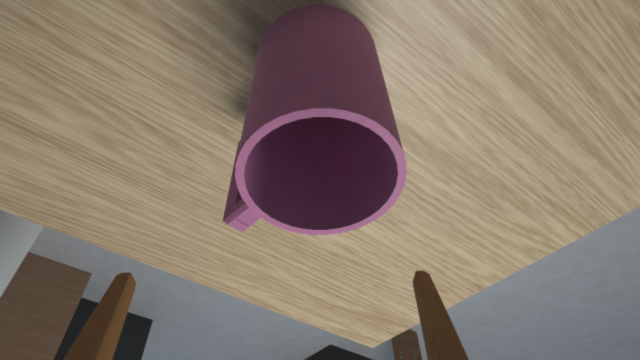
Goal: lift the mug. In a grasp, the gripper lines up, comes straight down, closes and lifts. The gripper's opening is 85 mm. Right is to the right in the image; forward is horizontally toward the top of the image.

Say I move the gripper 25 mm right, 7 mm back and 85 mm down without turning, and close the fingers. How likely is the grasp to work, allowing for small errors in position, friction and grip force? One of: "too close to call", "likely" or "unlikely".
too close to call

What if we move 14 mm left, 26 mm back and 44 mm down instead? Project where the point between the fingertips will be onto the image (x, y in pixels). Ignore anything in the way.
(251, 225)

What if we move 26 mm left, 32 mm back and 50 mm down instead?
(228, 223)
